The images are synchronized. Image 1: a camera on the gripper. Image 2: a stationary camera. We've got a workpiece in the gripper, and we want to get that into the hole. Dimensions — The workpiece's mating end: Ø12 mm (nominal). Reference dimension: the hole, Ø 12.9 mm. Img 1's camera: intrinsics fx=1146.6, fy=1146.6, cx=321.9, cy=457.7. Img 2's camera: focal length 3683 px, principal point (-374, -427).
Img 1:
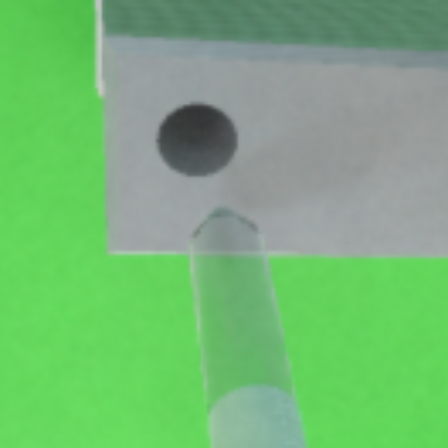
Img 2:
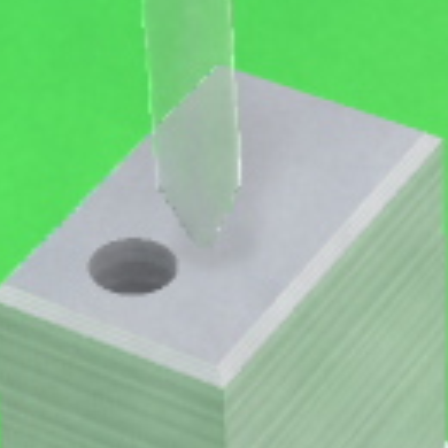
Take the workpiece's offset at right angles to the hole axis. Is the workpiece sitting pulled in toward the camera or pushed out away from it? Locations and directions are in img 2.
Pulled in toward the camera, 1.9 mm.

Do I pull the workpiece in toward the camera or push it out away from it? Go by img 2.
Push it out away from the camera, 1.9 mm.
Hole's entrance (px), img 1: (197, 141)
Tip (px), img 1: (221, 212)
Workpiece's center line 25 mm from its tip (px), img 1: (235, 301)
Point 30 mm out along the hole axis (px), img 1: (212, 247)
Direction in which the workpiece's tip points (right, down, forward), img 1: [-0.15, -0.68, 0.72]
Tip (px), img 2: (203, 241)
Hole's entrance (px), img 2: (133, 266)
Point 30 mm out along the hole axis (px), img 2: (123, 96)
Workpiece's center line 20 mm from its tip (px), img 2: (194, 126)
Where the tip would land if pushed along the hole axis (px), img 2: (204, 273)
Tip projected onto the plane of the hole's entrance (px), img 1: (218, 194)
